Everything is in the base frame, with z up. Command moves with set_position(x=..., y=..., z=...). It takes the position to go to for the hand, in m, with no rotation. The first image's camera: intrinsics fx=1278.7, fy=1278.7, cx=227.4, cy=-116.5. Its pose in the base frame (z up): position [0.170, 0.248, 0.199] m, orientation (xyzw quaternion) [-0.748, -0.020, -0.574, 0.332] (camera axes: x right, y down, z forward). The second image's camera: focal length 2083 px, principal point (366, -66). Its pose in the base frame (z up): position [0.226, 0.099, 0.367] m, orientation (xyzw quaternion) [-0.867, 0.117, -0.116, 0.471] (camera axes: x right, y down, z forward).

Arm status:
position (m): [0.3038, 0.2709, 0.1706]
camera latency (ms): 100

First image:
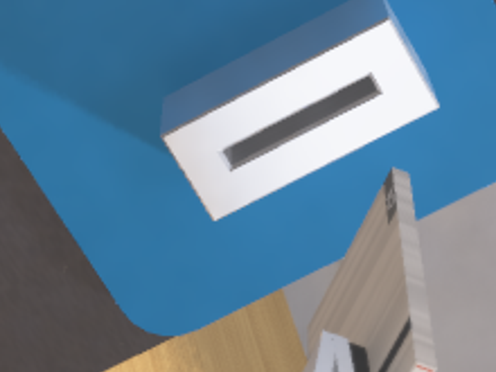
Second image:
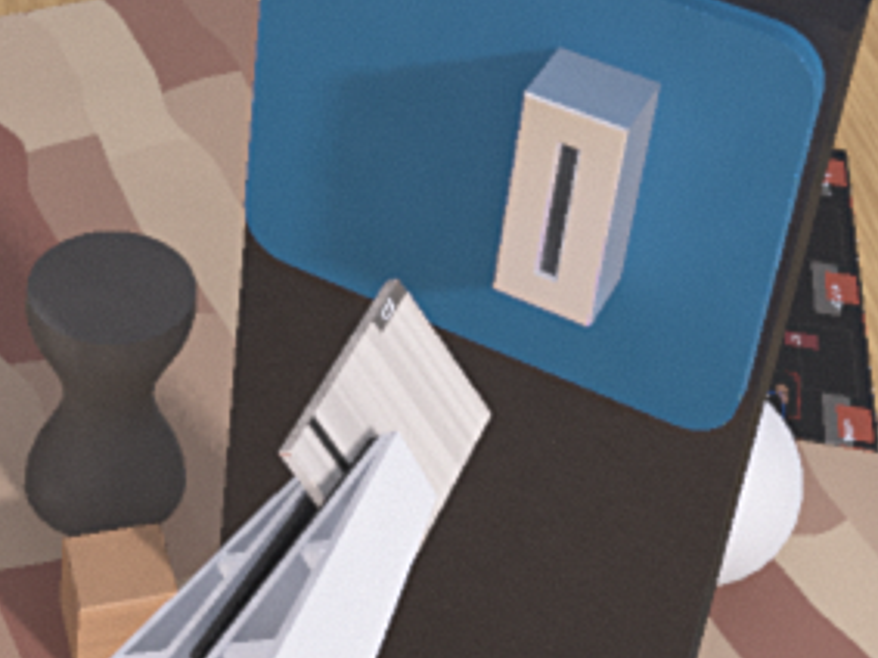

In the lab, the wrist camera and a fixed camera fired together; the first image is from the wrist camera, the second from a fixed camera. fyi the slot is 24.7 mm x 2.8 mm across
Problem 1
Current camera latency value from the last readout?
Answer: 100 ms
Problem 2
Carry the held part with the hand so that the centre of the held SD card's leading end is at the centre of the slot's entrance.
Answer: set_position(x=0.3335, y=0.2991, z=0.1654)
